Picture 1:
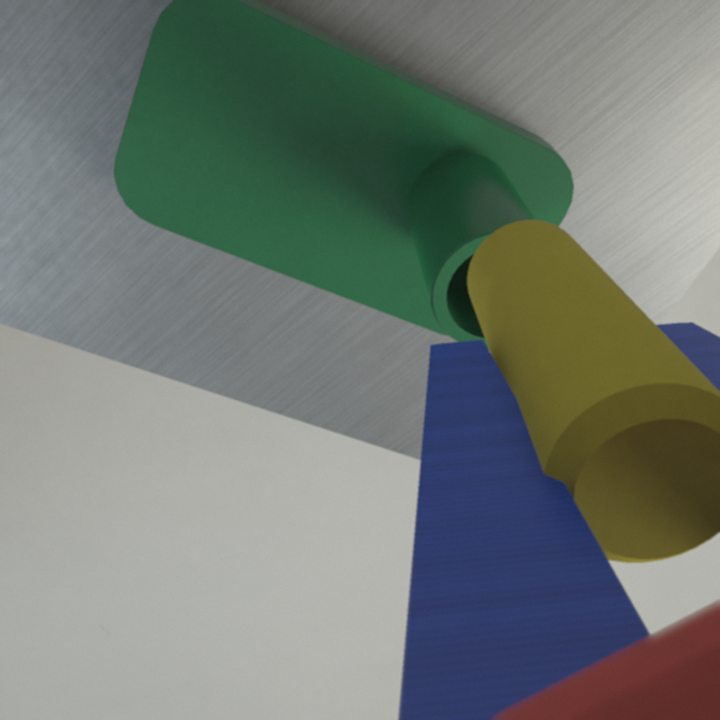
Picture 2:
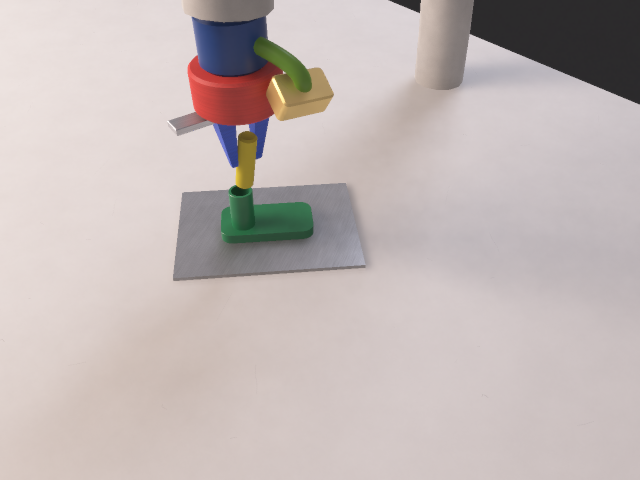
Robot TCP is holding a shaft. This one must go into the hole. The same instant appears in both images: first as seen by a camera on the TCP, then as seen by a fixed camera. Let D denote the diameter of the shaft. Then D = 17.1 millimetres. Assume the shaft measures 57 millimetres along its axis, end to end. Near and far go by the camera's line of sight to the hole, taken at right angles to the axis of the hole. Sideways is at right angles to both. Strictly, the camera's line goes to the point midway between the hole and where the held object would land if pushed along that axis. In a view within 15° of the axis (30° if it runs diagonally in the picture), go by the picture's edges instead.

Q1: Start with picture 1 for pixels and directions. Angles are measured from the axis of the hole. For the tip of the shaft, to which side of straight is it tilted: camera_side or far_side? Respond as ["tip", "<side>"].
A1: ["tip", "far_side"]

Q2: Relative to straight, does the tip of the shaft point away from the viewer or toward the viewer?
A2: away

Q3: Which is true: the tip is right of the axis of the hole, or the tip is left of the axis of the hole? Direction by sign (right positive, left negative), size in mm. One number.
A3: 5

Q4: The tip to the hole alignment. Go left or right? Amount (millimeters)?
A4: left, 5 mm

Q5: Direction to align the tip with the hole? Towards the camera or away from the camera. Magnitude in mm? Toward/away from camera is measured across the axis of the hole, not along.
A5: away, 10 mm
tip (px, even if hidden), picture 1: [523, 273]
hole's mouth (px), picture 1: [498, 293]
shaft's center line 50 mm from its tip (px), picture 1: [630, 446]
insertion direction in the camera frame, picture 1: [-0.06, -0.54, 0.84]
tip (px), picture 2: [244, 184]
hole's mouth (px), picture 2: [240, 190]
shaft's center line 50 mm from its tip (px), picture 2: [247, 141]
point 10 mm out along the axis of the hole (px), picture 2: [239, 182]
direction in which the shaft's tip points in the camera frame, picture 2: [-0.14, 0.69, 0.71]
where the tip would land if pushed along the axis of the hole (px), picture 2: [245, 196]
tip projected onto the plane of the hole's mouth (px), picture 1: [503, 235]
